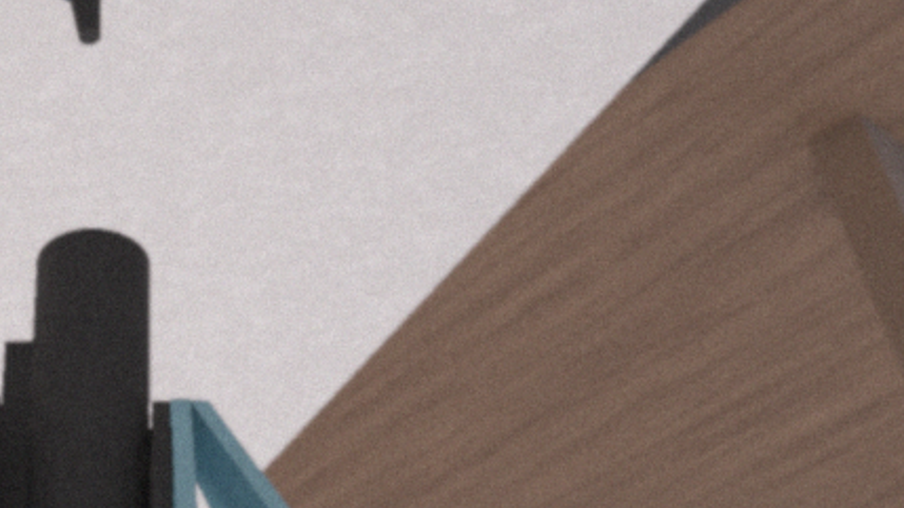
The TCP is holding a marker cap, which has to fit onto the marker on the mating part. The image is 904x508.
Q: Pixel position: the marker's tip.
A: (89, 37)
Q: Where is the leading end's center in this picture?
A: (93, 263)
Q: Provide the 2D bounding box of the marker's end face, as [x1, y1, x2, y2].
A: [78, 28, 101, 45]
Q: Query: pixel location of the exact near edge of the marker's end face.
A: (88, 28)
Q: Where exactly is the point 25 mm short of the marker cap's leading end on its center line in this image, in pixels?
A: (86, 496)
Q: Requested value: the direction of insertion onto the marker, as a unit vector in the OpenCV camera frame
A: [-0.07, -0.85, 0.53]
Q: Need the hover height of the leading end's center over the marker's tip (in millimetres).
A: 27 mm
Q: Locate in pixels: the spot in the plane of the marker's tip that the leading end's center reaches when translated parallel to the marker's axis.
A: (71, 53)
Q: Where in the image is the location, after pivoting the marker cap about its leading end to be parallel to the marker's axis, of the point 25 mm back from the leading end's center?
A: (117, 496)
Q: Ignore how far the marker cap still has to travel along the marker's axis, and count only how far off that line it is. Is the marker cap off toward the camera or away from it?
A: away
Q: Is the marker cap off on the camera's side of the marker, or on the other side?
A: the other side
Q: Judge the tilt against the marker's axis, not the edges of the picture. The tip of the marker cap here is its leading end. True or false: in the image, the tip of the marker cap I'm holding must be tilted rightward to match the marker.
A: False
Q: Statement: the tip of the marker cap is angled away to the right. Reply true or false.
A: true
